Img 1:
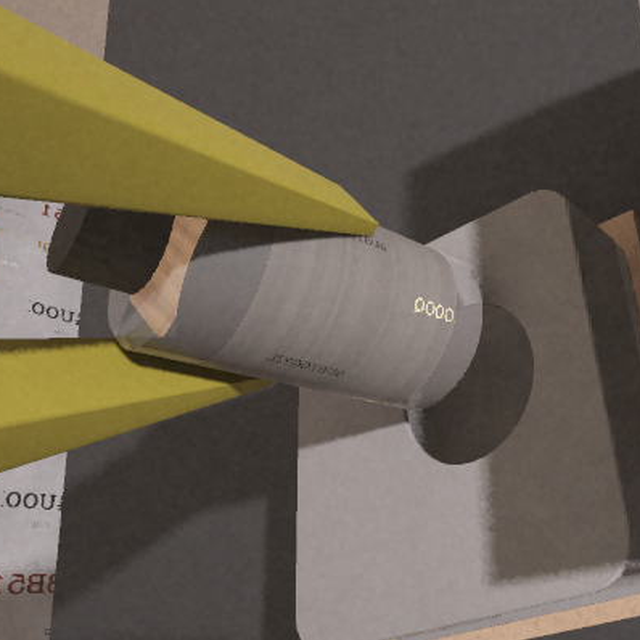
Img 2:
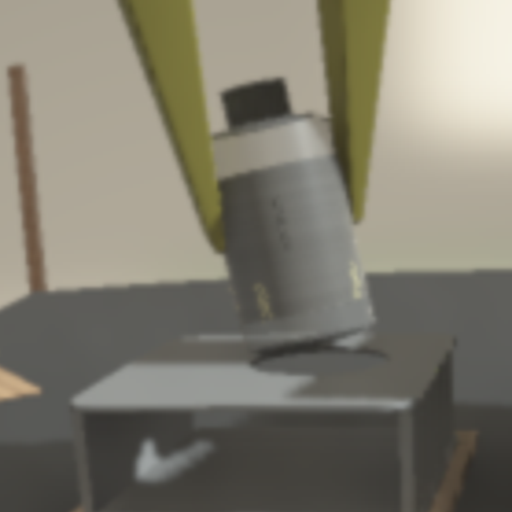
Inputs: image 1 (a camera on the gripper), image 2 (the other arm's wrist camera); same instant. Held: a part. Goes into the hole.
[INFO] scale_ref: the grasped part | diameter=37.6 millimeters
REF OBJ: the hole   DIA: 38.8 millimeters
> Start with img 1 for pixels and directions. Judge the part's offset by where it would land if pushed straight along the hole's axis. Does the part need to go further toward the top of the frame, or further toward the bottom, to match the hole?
Further toward the bottom
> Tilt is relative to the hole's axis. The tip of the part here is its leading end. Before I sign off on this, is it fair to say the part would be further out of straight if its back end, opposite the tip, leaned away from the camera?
Yes
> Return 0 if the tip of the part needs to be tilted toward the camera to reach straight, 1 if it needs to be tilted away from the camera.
1
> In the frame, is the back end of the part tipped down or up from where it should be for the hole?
down
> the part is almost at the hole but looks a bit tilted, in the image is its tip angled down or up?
its tip is angled up.
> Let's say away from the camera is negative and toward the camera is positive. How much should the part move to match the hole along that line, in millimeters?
+11.7 mm
